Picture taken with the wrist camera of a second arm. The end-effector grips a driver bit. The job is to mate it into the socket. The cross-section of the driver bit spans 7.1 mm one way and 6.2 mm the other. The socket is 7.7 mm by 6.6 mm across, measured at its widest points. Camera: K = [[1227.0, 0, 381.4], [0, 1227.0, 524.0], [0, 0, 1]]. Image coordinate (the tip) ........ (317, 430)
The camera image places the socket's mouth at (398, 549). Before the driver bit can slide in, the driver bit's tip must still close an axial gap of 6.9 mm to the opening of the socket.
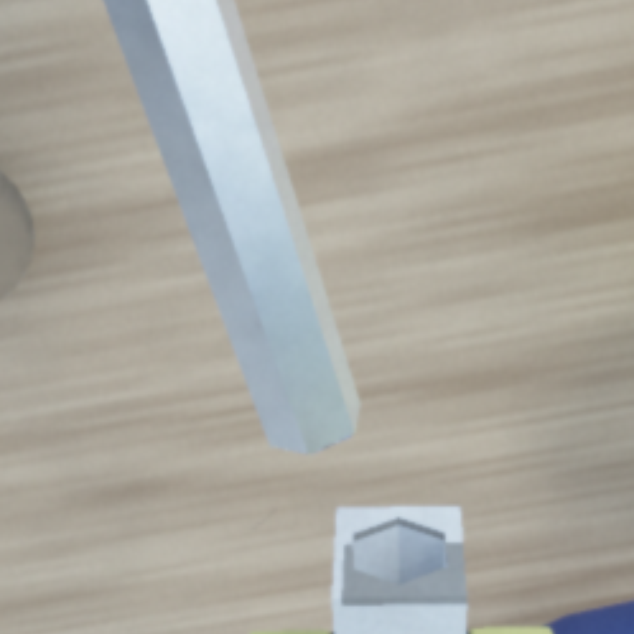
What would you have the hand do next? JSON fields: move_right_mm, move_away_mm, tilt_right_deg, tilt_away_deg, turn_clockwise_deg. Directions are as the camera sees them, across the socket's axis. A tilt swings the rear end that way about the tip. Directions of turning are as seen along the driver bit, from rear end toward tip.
{"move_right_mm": 5.4, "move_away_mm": -5.3, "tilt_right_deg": 13, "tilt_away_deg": -1, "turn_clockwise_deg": -6}
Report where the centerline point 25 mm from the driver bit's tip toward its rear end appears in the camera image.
(198, 83)
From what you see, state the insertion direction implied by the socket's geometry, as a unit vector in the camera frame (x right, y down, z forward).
[0.02, 0.79, 0.61]
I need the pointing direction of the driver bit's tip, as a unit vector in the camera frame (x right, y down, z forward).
[0.25, 0.77, 0.59]
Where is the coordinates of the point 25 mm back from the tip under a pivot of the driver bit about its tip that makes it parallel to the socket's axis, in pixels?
(295, 70)
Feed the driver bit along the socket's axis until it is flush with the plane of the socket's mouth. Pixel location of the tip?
(322, 508)
